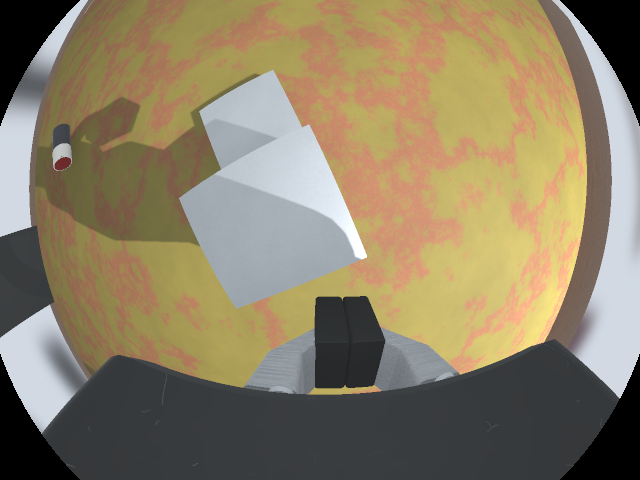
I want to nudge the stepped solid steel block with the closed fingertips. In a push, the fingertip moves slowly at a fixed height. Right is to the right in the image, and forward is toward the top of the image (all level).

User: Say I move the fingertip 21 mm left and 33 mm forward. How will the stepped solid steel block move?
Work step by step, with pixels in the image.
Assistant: The push goes from (340, 319) to (290, 249).
In the image, it goes mostly up.
The center of mass is at (274, 190). Projected to the push's height, it's at (253, 191).
The push's line passes through the center of mass.
Pushing up, through the center of mass, slides it with almost no turn.
Answer: It slides along with almost no turn.

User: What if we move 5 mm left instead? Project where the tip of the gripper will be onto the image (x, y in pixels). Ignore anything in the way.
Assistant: (330, 320)

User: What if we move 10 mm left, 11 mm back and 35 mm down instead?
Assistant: (319, 302)

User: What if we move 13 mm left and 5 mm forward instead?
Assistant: (311, 311)

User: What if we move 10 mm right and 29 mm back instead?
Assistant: (357, 361)

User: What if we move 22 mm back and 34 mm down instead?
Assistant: (334, 317)

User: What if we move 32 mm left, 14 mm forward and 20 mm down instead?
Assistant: (275, 273)

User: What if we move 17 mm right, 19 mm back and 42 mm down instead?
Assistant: (358, 307)
